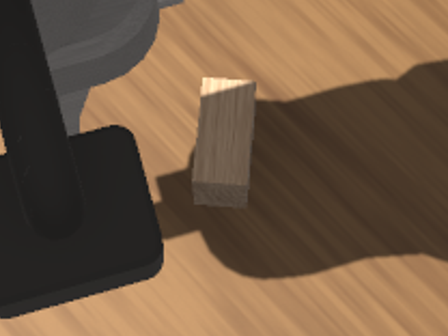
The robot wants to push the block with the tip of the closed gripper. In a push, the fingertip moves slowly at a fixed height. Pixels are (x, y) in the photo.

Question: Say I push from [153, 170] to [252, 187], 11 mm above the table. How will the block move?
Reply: It slides, and turns counterclockwise by about 60° (seen from above).
